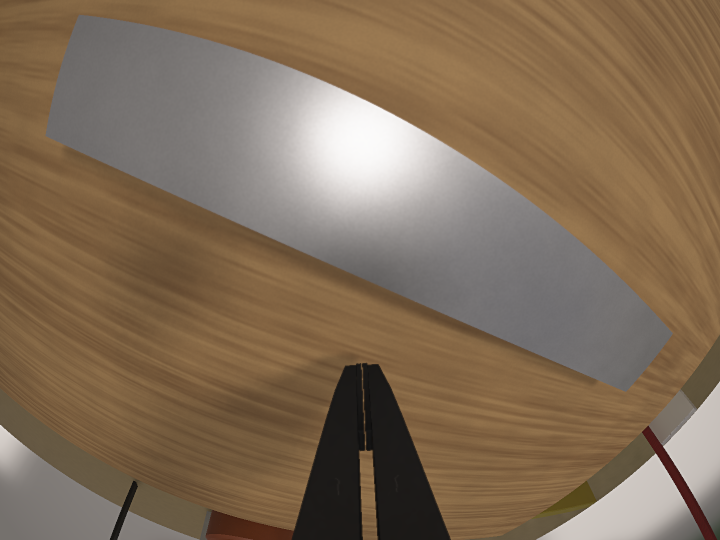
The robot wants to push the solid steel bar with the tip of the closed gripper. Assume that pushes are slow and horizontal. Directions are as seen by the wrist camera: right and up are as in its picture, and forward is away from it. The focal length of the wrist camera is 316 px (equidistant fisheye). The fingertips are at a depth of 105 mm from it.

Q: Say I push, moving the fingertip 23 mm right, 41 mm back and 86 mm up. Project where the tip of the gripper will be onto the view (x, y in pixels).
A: [457, 66]

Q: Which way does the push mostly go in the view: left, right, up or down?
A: up

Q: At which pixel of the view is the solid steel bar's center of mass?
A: [459, 238]

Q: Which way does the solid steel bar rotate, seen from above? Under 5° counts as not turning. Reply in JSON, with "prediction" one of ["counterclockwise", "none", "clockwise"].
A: {"prediction": "clockwise"}
